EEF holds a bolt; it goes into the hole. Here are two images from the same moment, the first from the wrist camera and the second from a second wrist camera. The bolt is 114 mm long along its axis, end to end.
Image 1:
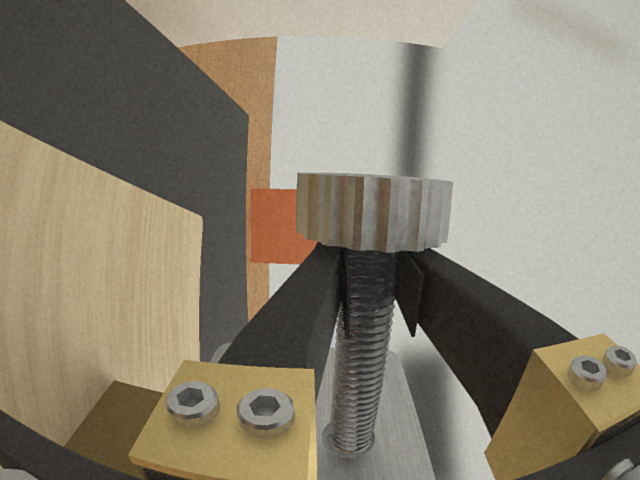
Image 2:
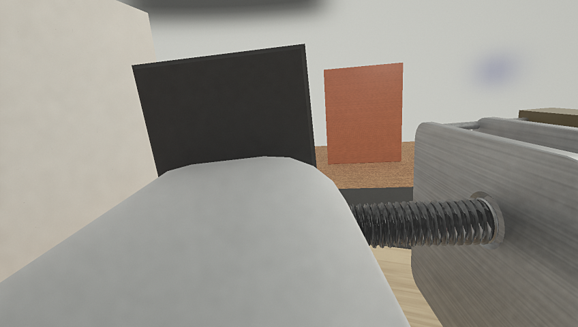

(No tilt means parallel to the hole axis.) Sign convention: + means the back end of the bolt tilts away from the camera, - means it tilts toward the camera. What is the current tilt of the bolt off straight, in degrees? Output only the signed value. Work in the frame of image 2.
+3
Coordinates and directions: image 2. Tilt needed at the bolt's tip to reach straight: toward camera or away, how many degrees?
Away, 3°
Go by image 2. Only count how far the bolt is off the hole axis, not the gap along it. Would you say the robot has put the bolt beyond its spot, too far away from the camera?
No
